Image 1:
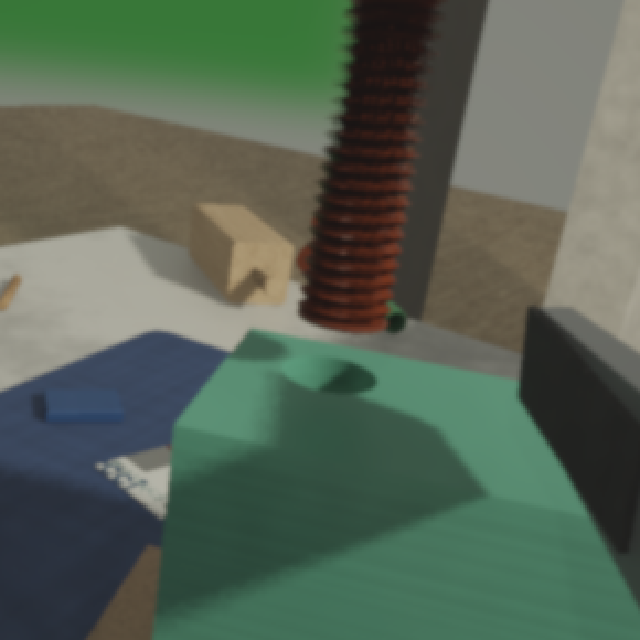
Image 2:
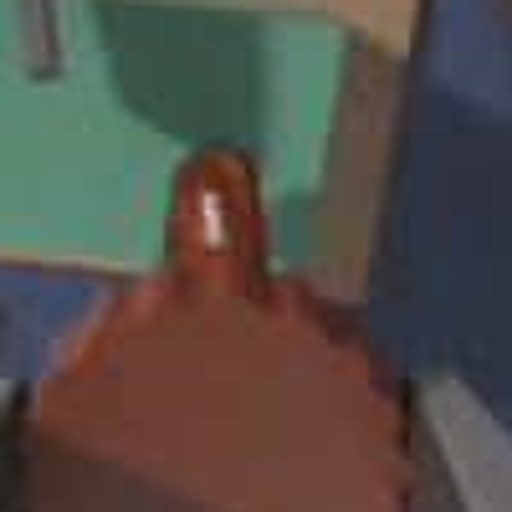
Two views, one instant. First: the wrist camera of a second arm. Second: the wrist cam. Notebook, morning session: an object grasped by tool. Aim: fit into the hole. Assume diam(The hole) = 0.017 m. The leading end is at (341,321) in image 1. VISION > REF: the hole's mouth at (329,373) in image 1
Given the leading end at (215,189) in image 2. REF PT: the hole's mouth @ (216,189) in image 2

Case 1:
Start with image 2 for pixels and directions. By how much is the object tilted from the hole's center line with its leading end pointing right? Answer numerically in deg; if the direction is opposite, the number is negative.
0.0

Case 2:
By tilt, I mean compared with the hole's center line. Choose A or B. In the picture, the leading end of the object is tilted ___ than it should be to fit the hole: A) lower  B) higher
B

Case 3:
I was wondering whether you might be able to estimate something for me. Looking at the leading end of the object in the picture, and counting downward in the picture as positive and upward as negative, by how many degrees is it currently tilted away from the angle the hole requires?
-3.6°

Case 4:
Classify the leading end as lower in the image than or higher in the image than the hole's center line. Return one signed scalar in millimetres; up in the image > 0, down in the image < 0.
2
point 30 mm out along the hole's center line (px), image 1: (358,206)
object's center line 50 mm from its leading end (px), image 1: (394,5)
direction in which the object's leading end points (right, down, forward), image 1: [-0.13, 0.94, 0.32]
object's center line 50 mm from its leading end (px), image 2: (215,292)
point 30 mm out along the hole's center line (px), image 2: (217,229)
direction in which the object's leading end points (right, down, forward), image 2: [0.01, -0.48, 0.88]
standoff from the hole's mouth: 11 mm
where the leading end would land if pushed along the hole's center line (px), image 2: (215,177)
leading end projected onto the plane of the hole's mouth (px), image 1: (331,378)

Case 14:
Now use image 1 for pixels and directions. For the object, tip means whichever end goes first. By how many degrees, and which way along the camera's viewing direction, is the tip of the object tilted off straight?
3.6° toward the camera

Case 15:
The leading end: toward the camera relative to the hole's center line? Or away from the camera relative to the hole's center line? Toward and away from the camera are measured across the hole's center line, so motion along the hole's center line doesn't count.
toward
